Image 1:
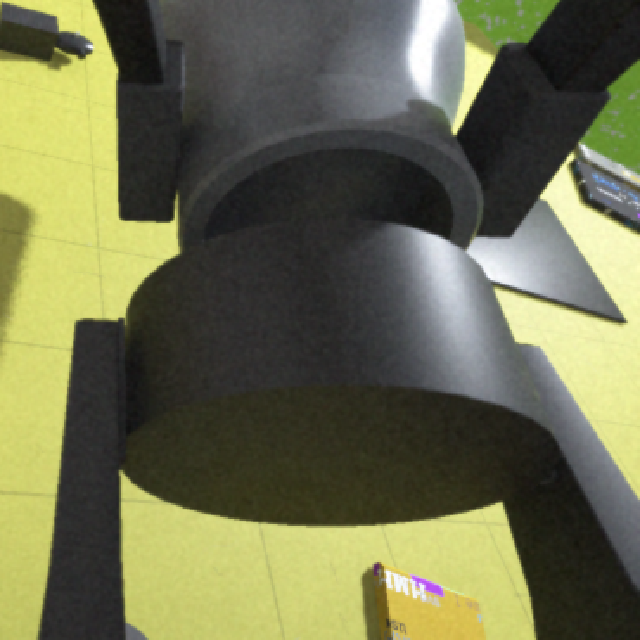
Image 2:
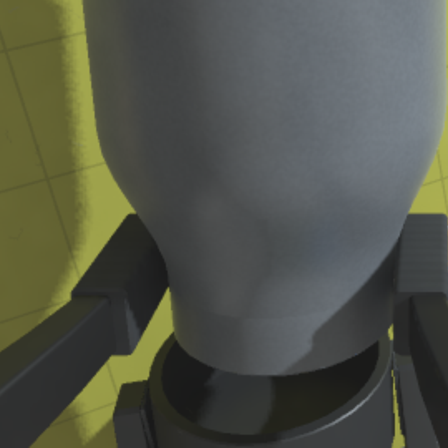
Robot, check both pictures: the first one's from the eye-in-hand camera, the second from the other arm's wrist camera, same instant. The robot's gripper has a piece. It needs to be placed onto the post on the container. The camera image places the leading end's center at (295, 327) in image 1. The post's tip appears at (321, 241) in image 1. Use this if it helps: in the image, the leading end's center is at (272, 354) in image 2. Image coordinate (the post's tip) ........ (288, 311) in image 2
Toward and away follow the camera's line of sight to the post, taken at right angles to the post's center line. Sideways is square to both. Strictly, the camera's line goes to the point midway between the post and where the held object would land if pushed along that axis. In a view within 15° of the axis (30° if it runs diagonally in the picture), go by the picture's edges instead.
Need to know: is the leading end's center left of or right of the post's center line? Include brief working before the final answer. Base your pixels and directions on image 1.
Leading end at (295, 327), post at (321, 241)
Gap along the axis ≈ 12.8 mm
Pushed straight on, it lands at (284, 260)
Its miss has a component of 40.5 px left
Scale that way ≈ 6.84 px/mm
Offset = 40.5 / 6.84 = 5.9 mm
Answer: left
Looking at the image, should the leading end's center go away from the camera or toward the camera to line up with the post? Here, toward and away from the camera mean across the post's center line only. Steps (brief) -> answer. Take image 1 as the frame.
Image 1: leading end at (295, 327), post at (321, 241)
Image 2: leading end at (272, 354), post at (288, 311)
Let g be the gap along the axis, d the offset away from image 1's camera, and s the offset to the right in image 1
s ≈ -5.9 mm
In image 1 it looks 11.3 mm out along the axis: 0.74 g + 0.67 d + 0.03 s = 11.3
In image 2 it looks 8.1 mm out along the axis: 0.86 g - 0.44 d + 0.25 s = 8.1
Solving: g = 12.7 mm, d = 3.1 mm
Answer: toward
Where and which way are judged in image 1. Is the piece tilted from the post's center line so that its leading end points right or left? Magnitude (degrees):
right, 1°
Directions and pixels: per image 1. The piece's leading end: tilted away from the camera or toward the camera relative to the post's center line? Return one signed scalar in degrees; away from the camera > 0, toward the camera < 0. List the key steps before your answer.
Leading end at (295, 327)
20 mm back along its center line: (318, 471)
If it were straight, that would be at (318, 465)
The difference has a component of 6.2 px away from the camera
At about 3.62 px/mm, that's 6.2 / 3.62 = 1.7 mm
Its rear end leans asin(1.7 / 20) = 5° that way, so its leading end points toward the camera
Answer: -5
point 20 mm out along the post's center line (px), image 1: (348, 354)
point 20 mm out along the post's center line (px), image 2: (293, 400)
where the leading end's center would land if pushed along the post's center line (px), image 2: (269, 298)
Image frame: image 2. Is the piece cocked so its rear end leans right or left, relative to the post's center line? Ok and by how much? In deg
right, 2°
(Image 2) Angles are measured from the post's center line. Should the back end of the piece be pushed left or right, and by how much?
Left, 2°
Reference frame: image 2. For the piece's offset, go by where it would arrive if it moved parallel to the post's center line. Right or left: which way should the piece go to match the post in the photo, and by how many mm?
Right, 3.6 mm
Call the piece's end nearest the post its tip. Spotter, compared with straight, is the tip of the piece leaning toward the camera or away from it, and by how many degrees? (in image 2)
Toward the camera, 5°
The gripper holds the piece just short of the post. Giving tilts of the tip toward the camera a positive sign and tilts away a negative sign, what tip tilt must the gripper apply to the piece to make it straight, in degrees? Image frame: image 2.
-5°
